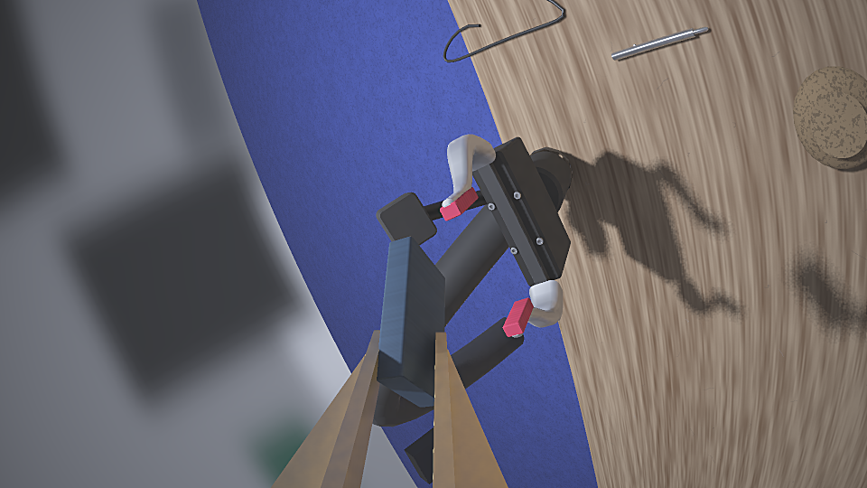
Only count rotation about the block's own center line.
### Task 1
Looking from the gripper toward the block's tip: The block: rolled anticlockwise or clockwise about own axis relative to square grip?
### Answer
anticlockwise
